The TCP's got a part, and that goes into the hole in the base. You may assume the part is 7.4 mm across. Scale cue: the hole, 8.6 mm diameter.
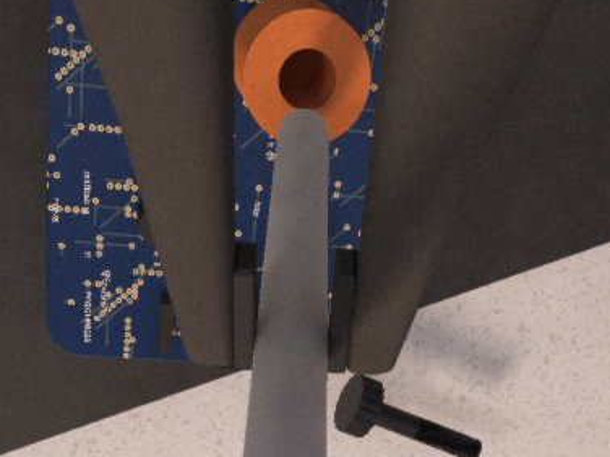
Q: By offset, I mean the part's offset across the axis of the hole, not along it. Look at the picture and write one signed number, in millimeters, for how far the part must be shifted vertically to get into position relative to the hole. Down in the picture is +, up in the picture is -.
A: -6.8 mm
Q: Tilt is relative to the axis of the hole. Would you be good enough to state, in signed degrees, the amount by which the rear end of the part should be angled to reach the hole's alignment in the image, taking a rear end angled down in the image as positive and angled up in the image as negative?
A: -5°
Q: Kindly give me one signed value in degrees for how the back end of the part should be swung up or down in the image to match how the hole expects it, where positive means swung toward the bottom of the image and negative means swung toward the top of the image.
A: -5°
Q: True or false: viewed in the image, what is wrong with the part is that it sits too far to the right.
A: False
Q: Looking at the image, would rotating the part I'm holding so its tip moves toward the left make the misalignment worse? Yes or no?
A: No
